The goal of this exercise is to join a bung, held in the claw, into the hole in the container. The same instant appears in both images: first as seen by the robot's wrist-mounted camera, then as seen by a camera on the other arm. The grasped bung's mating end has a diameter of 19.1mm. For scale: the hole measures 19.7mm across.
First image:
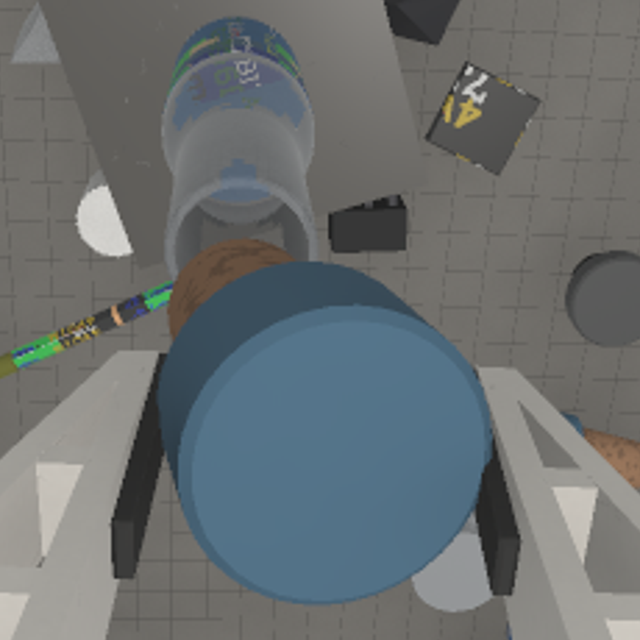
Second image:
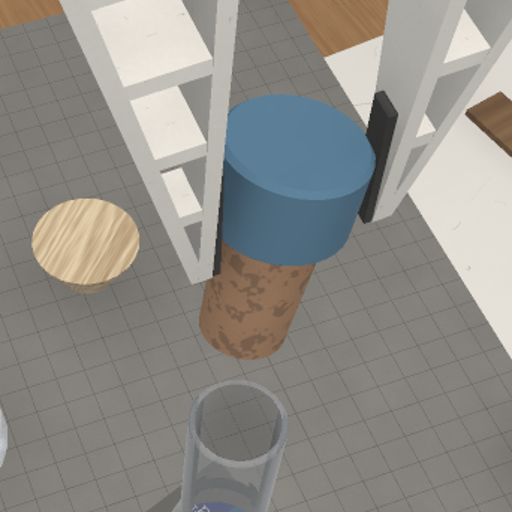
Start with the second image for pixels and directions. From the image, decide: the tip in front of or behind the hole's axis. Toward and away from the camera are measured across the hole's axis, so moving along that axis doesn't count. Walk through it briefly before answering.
The second image: tip at [242, 326], hole at [238, 422]
The first image: tip at [241, 311], hole at [241, 252]
Let g be the gap along the axis, d the offset away from the second image's camera, and s the offset to the right in the second image
s ≈ -2.5 mm
In the second image it looks 18.9 mm out along the axis: 0.48 g + 0.87 d + 0.01 s = 18.9
In the first image it looks 6.9 mm out along the axis: 0.33 g - 0.78 d + 0.53 s = 6.9
Solving: g = 33.1 mm, d = 3.5 mm
Answer: Behind

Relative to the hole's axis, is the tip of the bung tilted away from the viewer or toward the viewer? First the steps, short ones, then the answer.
Tip at [242, 326]
30 mm back along its center line: [276, 212]
If it were straight, that would be at [257, 231]
The difference has a component of 23.3 px away from the viewer
At about 4.48 px/mm, that's 23.3 / 4.48 = 5.2 mm
Its back end leans asin(5.2 / 30) = 10° that way, so its tip points toward the viewer
Answer: Toward

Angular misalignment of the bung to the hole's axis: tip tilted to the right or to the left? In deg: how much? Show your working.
Tip at [242, 326]
30 mm back along its center line: [276, 212]
If it were straight, that would be at [257, 231]
The difference has a component of 15.9 px to the right
At about 5.71 px/mm, that's 15.9 / 5.71 = 2.8 mm
Its back end leans asin(2.8 / 30) = 5° that way, so its tip points to the left
Answer: Left, 5°
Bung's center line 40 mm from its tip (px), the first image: [325, 439]
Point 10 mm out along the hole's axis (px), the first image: [242, 276]
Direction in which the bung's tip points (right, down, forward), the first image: [-0.24, -0.32, 0.92]
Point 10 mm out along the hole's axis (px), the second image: [242, 399]
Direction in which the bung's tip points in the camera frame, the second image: [-0.13, 0.60, 0.79]
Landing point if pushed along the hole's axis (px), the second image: [229, 407]
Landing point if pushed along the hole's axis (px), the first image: [239, 225]
